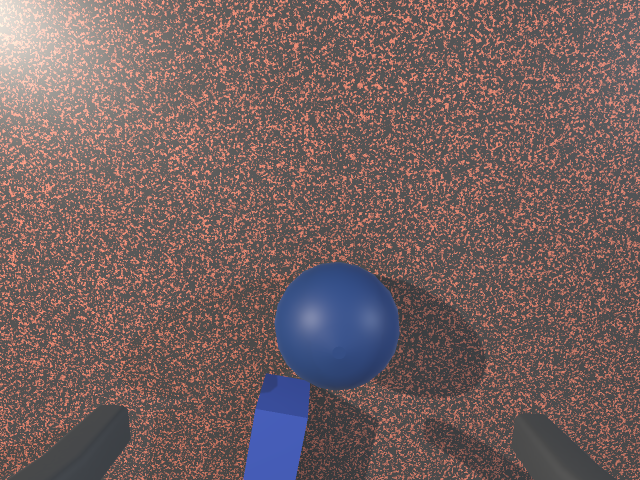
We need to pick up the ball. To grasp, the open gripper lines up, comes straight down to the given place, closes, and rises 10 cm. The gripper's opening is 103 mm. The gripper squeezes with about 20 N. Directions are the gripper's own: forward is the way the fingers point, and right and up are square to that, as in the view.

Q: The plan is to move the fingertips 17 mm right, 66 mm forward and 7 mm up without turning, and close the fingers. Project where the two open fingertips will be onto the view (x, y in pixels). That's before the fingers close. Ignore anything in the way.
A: [243, 311] and [478, 316]

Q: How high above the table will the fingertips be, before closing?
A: 26 mm

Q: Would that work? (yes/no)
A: yes

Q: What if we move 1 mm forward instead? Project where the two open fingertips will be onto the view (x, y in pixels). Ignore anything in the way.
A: [130, 423] and [512, 431]
